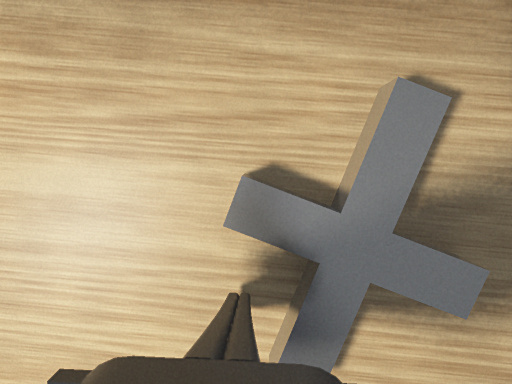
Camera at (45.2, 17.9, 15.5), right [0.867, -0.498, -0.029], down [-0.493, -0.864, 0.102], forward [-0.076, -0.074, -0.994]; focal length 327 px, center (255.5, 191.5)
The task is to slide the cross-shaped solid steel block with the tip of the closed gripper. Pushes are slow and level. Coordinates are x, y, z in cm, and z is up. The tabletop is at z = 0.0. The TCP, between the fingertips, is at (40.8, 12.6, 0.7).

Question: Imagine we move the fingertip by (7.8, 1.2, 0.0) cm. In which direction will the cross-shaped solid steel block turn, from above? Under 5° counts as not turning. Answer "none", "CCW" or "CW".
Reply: CW

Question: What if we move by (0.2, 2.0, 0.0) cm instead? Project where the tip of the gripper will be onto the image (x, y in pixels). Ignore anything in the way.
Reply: (220, 266)

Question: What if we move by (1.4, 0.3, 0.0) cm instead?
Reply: (261, 284)

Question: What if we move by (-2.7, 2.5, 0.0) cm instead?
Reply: (162, 287)

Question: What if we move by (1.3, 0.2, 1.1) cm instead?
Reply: (260, 296)
